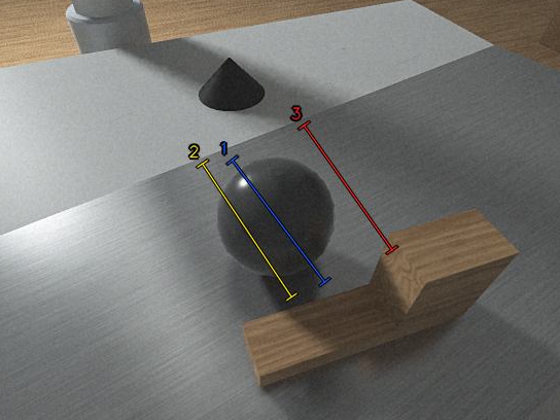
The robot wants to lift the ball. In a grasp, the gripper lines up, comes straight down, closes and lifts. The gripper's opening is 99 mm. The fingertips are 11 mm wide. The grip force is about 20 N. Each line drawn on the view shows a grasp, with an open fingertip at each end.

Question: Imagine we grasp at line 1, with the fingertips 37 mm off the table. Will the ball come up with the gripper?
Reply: Yes.
